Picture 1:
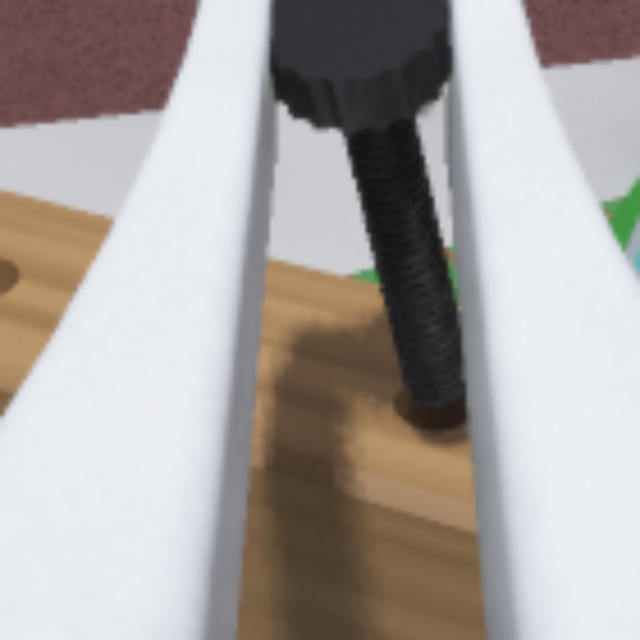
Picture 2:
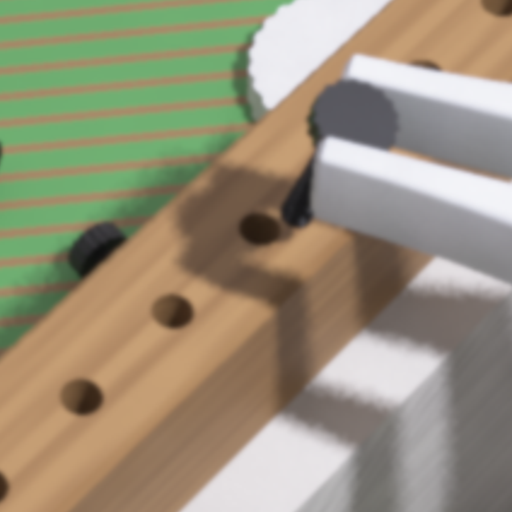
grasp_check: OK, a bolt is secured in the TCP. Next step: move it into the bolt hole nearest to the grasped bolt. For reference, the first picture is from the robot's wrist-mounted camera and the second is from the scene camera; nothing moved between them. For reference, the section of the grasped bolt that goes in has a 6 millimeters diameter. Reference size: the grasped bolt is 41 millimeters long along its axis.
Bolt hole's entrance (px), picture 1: (435, 403)
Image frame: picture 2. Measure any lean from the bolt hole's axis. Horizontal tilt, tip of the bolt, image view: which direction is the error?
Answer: Left
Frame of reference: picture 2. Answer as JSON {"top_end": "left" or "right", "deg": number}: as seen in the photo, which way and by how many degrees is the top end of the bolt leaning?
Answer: {"top_end": "right", "deg": 11.8}
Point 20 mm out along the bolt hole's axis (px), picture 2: (264, 159)
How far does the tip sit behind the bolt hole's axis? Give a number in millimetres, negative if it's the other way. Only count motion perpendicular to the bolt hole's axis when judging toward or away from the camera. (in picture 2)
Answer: -1.2
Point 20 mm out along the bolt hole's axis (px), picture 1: (438, 208)
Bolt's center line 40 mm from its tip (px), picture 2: (354, 120)
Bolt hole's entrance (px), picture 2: (259, 229)
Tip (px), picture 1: (438, 379)
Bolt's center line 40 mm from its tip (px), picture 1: (356, 27)
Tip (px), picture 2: (295, 214)
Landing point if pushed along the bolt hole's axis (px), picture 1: (437, 449)
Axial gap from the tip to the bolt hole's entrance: 7.1 mm
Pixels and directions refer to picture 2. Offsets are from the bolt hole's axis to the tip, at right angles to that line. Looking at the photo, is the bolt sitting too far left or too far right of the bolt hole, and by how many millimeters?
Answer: Too far right, 6.0 mm
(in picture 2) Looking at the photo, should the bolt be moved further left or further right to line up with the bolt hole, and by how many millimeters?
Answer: Further left, 6.0 mm
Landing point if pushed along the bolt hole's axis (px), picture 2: (293, 238)
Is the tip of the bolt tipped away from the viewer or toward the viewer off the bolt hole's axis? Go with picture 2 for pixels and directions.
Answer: Away
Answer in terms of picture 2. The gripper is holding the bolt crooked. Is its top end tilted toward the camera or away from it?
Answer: toward
